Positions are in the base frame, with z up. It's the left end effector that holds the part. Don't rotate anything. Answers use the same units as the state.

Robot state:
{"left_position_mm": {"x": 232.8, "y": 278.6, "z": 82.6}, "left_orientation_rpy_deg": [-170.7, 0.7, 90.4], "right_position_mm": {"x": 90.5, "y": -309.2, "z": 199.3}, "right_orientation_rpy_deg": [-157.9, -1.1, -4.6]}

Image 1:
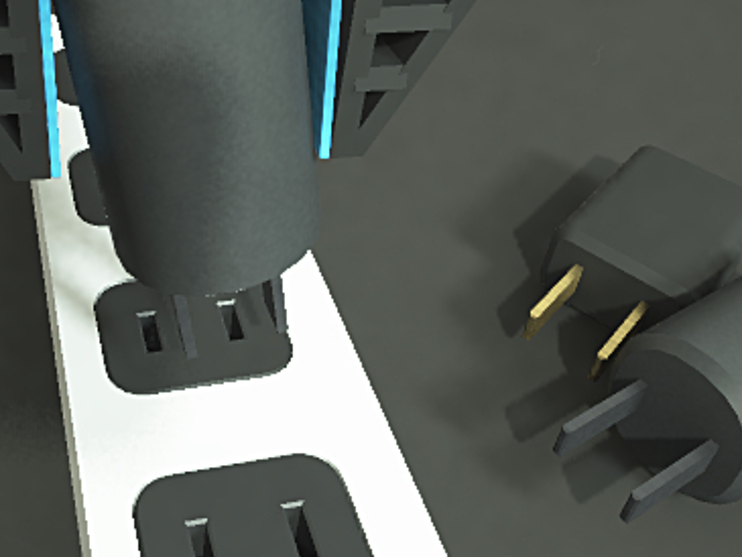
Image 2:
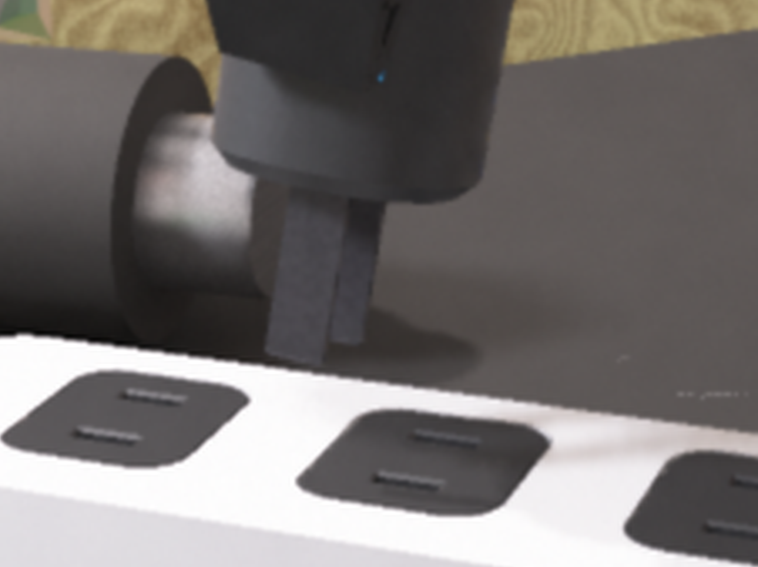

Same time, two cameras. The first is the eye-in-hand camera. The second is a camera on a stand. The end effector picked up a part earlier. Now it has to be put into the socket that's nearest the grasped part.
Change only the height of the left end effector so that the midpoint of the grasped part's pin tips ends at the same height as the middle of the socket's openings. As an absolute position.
{"x": 232.8, "y": 278.6, "z": 70.7}
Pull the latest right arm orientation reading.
[-157.9, -1.1, -4.6]
